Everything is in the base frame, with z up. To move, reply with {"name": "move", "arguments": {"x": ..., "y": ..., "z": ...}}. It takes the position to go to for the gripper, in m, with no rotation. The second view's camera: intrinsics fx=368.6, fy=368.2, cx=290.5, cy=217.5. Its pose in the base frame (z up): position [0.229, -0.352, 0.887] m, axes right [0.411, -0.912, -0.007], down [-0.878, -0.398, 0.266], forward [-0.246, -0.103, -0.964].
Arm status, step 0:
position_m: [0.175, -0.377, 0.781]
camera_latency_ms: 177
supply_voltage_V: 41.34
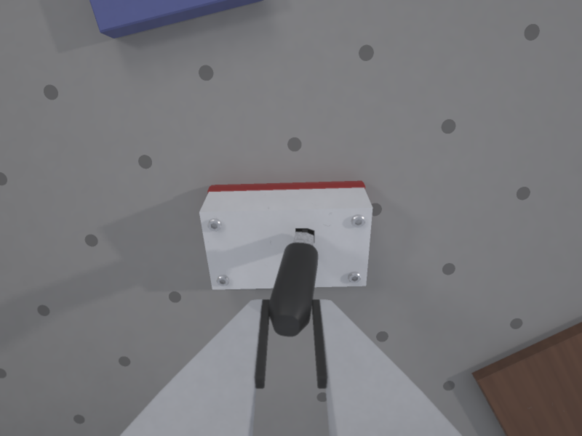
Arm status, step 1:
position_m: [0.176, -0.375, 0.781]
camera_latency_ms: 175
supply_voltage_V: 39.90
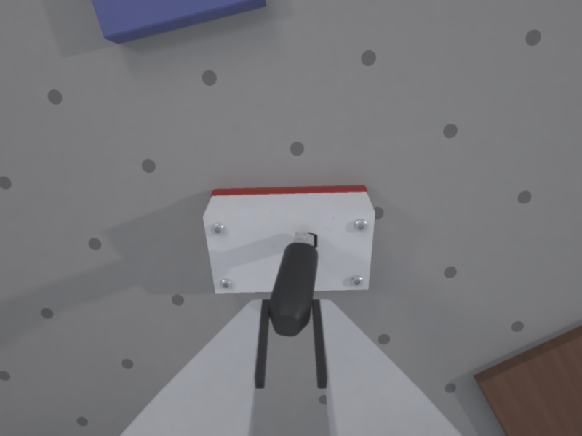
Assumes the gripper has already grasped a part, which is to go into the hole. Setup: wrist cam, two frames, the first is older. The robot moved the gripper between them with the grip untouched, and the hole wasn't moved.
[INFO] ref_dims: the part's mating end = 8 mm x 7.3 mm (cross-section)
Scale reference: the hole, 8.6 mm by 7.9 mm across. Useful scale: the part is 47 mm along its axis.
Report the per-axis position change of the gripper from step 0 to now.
[0.001, 0.002, 0.000]
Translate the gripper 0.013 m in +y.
{"name": "move", "arguments": {"x": 0.176, "y": -0.362, "z": 0.781}}
